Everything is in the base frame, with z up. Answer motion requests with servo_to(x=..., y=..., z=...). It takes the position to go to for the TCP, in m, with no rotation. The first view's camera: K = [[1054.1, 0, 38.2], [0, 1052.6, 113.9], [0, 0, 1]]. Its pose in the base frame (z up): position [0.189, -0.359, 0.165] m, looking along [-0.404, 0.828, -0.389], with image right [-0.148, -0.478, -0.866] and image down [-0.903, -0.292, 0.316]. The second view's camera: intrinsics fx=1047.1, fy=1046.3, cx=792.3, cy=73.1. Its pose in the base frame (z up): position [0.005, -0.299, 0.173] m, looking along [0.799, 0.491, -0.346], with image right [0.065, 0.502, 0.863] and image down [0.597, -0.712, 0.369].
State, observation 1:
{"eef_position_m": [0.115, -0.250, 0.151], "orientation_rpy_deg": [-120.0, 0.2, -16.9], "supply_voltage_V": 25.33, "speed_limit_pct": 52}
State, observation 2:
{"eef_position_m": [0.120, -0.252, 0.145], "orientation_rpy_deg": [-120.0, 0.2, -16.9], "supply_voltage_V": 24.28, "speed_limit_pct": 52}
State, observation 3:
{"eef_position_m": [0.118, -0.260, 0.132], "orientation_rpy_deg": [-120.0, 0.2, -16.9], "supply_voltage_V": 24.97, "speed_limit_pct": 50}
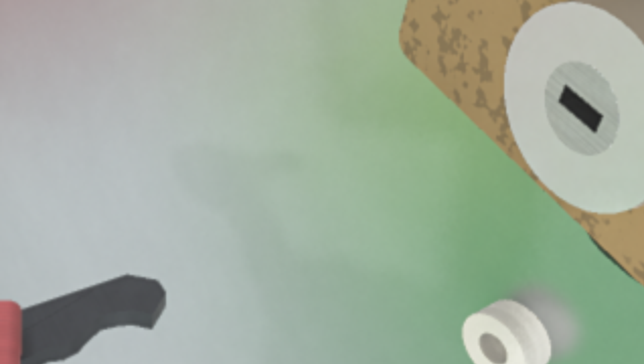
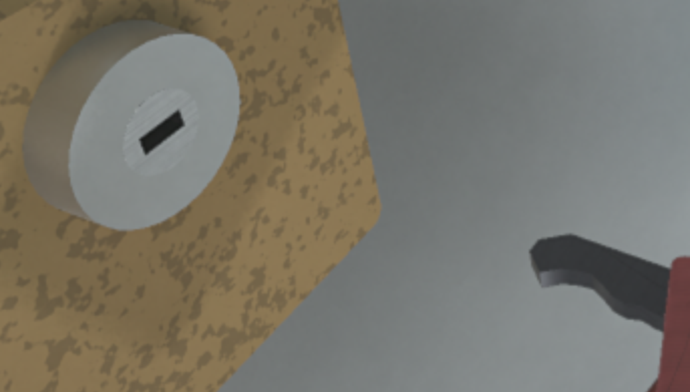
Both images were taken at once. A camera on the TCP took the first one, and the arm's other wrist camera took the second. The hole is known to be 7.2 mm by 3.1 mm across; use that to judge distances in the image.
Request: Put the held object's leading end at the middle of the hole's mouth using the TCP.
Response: servo_to(x=0.124, y=-0.269, z=0.069)

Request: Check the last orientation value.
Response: [-120.0, 0.2, -16.9]

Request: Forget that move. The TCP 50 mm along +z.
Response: servo_to(x=0.118, y=-0.260, z=0.182)
